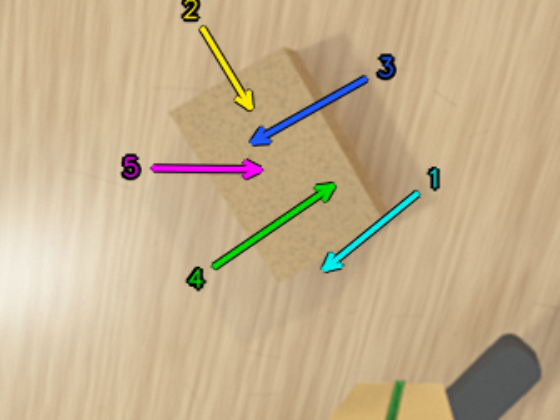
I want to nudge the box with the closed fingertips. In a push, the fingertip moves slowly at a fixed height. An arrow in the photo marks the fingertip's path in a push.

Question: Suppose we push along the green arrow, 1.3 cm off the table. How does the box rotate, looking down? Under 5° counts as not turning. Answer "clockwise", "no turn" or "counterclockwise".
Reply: counterclockwise
